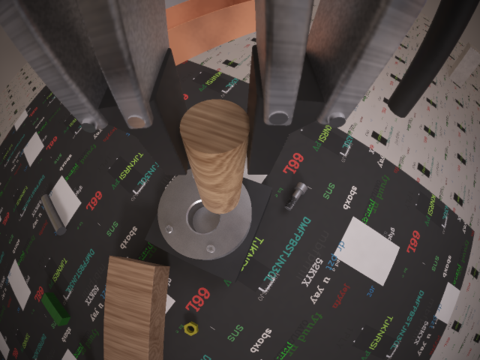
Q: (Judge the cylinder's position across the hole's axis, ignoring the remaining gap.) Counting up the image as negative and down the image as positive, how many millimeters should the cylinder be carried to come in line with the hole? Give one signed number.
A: +4 mm
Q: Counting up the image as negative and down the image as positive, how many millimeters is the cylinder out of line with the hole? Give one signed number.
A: -4 mm
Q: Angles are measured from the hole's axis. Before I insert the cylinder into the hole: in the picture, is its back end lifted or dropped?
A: Lifted
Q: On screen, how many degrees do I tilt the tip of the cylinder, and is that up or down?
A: 3°, up
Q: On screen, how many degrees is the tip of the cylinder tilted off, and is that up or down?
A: 3°, down
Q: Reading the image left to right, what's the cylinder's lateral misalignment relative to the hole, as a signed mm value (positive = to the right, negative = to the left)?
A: +20 mm
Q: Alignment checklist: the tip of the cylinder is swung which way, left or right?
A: left
